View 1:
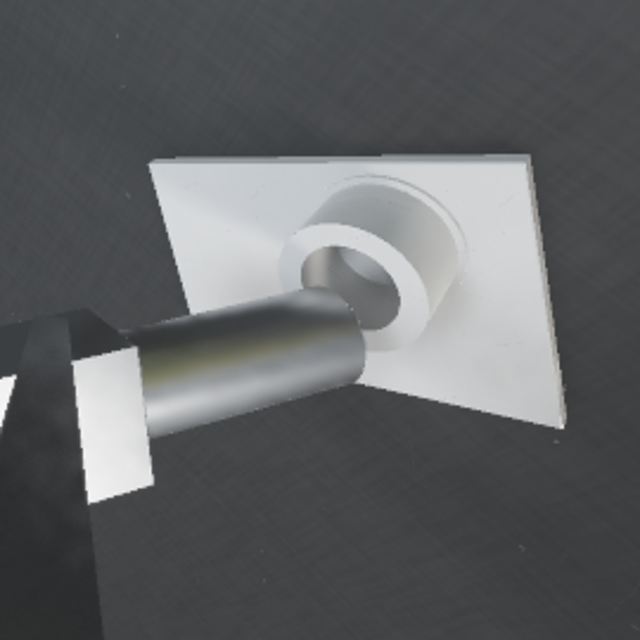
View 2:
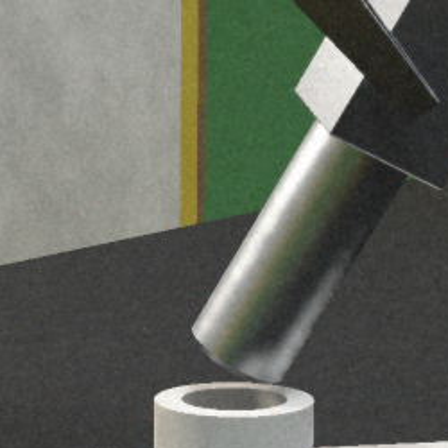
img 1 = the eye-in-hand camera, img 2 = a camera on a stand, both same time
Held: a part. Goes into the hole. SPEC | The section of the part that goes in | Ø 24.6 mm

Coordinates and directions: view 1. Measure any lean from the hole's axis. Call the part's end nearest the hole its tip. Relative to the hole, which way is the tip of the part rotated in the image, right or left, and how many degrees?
Right, 29 degrees
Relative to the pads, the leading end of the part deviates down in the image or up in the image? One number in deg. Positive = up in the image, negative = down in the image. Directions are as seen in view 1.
8
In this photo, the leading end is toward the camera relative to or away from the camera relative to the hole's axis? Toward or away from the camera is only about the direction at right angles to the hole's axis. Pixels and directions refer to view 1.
away
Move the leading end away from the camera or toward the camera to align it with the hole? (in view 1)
toward
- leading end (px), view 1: (335, 332)
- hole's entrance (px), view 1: (348, 288)
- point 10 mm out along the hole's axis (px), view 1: (332, 309)
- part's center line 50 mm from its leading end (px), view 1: (158, 377)
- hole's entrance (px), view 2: (234, 398)
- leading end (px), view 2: (233, 359)
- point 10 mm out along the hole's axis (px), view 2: (234, 357)
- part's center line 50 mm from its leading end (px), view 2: (342, 179)
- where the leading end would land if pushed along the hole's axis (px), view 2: (232, 391)
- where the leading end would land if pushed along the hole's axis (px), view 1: (347, 316)
